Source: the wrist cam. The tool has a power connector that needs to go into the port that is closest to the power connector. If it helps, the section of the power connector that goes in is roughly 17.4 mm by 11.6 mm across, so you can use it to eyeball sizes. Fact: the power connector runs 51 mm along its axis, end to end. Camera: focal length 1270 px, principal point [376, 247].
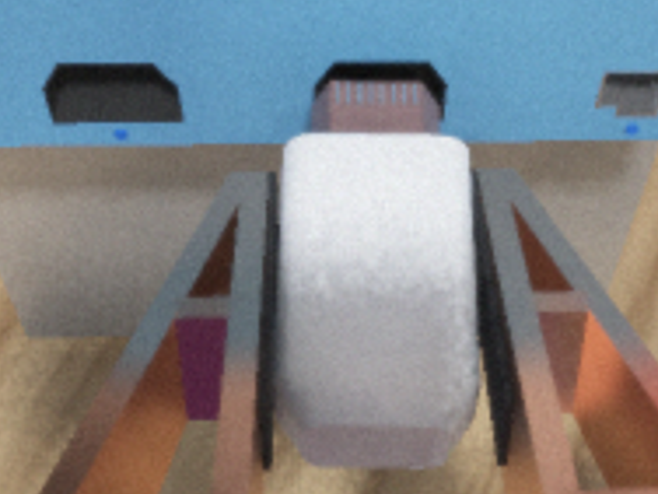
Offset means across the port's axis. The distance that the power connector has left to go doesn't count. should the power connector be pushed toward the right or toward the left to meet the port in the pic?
toward the right
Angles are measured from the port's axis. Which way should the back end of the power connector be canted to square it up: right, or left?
It should be canted right.
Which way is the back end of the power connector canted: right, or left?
It's canted left.
